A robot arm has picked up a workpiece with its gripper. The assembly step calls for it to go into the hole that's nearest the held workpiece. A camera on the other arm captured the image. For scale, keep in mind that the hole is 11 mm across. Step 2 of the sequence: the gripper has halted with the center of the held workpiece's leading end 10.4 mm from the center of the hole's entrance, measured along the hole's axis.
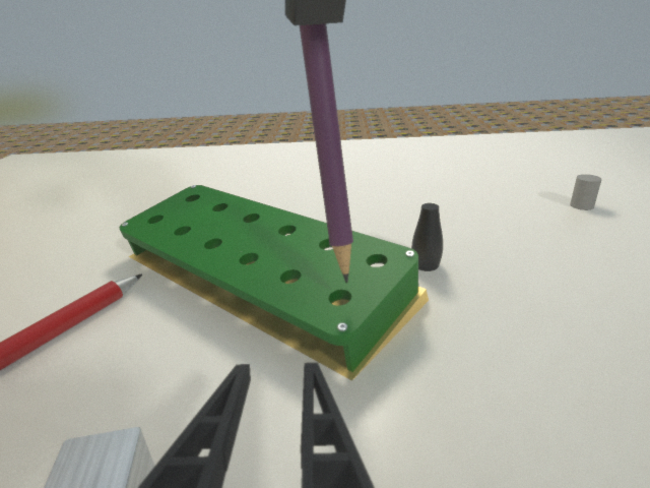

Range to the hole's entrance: 19.7 cm
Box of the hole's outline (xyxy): [328, 289, 351, 305]
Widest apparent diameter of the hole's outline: 23 px
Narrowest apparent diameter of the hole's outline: 16 px
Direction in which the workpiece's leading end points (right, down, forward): [0.14, 0.96, 0.26]
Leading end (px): (346, 282)
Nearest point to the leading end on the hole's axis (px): (337, 280)
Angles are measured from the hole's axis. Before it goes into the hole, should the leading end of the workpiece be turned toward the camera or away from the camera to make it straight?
away
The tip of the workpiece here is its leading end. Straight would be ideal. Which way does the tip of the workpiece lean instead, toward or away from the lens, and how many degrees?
Toward the lens, 19°
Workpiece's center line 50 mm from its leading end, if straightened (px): (331, 182)
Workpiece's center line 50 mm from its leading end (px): (332, 170)
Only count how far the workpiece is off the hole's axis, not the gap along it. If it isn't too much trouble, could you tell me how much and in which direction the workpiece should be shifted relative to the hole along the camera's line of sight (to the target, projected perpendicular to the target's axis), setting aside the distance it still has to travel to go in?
2.6 mm away from the camera
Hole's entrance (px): (340, 297)
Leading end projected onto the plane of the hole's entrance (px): (349, 299)
